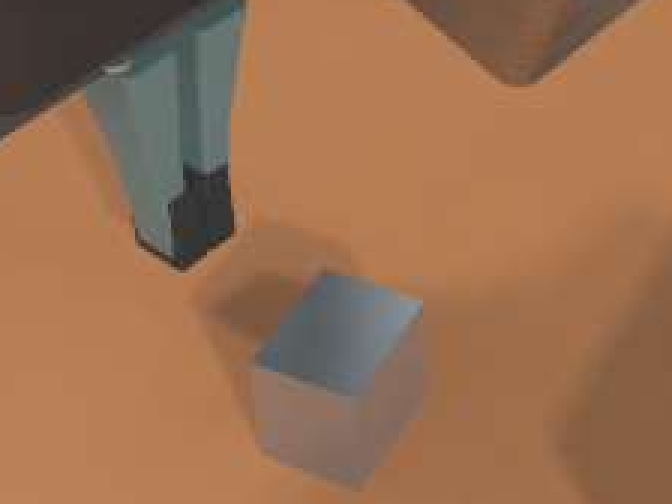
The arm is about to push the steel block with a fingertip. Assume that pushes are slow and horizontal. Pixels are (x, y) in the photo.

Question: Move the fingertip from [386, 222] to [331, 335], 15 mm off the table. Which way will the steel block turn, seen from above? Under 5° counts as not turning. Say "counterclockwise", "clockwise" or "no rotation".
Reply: counterclockwise
